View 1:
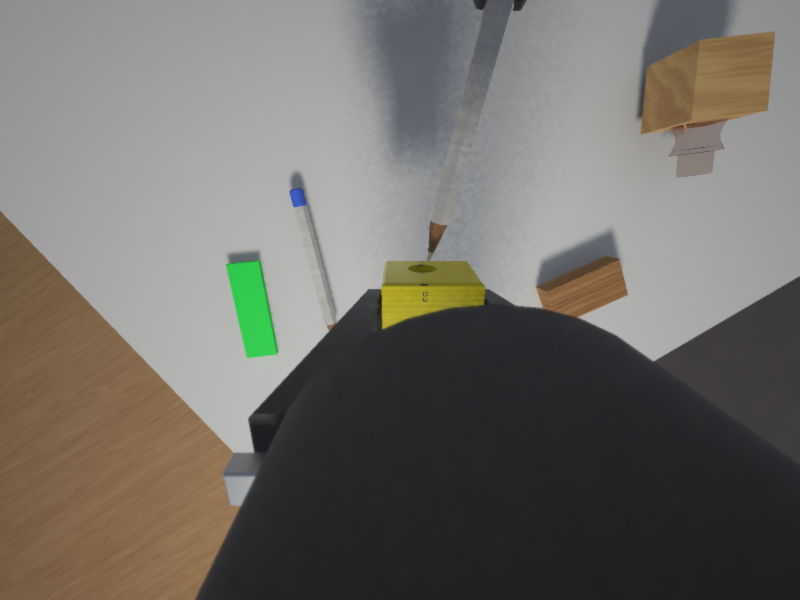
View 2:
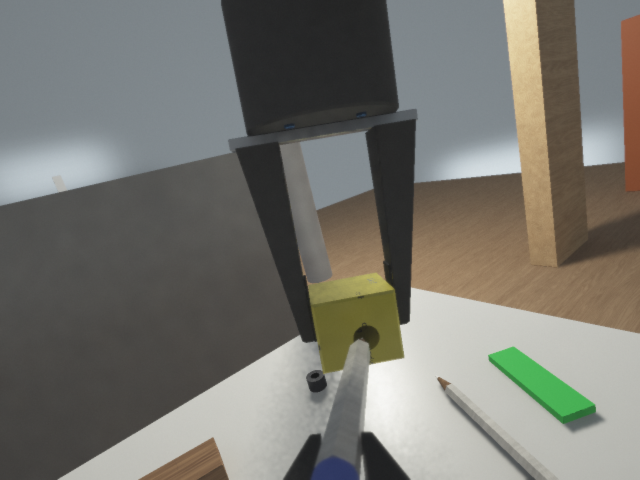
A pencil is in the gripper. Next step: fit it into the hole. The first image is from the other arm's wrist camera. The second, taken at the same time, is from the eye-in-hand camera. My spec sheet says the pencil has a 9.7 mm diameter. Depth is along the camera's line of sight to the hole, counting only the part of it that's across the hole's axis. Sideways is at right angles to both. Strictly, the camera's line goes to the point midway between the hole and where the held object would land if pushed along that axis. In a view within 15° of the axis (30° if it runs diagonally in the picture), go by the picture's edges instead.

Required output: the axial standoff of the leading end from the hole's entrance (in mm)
4.3 mm

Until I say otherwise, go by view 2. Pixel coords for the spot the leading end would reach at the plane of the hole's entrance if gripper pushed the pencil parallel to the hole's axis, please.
(360, 335)

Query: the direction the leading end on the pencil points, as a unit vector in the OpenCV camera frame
[0.16, 0.00, 0.99]

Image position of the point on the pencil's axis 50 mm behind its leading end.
(355, 373)

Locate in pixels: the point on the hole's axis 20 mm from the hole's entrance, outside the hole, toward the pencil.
(374, 354)

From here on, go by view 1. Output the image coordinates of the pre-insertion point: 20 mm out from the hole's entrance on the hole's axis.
(423, 227)

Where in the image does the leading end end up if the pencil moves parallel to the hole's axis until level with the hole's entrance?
(428, 269)

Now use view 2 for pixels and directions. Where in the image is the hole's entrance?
(366, 338)

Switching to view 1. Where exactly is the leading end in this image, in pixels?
(428, 261)

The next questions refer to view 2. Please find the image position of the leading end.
(362, 338)

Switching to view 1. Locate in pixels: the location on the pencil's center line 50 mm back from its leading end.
(458, 149)

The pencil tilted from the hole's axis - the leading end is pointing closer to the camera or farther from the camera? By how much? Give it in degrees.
farther, 8.4 degrees

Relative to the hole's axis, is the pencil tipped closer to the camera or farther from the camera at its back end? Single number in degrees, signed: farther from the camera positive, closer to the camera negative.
-8.4

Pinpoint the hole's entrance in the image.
(422, 268)

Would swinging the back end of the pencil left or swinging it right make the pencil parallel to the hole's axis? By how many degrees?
left, 12.3 degrees

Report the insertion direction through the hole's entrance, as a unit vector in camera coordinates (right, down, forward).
[0.00, 0.93, 0.37]
